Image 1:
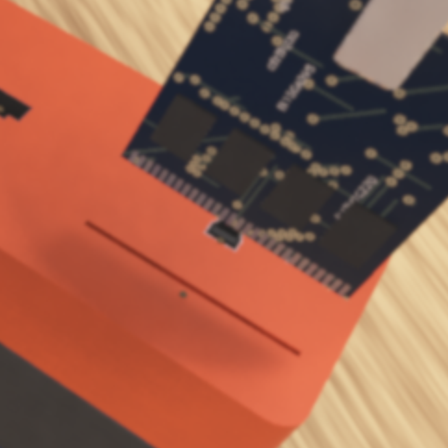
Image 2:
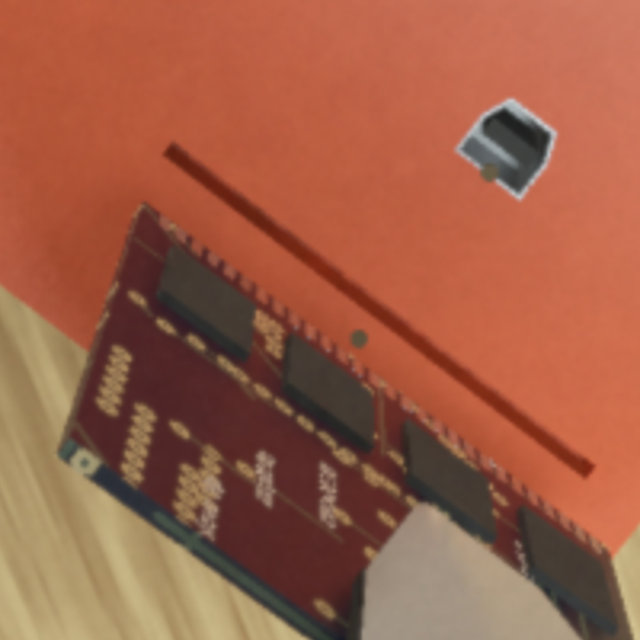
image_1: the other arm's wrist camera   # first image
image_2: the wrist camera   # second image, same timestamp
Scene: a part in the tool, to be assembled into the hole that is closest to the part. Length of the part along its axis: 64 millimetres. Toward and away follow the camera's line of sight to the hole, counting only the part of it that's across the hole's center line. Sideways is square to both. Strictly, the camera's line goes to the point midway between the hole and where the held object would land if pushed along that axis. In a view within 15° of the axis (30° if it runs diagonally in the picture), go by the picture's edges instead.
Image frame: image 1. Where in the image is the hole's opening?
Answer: (189, 286)
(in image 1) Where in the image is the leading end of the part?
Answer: (230, 224)
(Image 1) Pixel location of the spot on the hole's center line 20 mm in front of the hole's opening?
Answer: (223, 235)
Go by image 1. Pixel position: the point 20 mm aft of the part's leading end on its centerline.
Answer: (275, 167)
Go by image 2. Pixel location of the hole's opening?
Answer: (380, 311)
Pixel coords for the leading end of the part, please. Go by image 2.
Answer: (373, 381)
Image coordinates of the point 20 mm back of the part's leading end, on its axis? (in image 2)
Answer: (377, 457)
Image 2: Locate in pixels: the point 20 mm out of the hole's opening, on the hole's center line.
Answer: (373, 370)
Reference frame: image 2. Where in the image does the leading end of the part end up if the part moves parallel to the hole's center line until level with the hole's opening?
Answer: (381, 310)
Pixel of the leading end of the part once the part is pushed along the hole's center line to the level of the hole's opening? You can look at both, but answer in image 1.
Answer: (189, 285)
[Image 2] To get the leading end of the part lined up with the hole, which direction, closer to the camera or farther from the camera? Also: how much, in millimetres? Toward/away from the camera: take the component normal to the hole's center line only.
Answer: 0 mm
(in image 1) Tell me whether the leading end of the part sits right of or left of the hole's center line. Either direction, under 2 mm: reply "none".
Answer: none
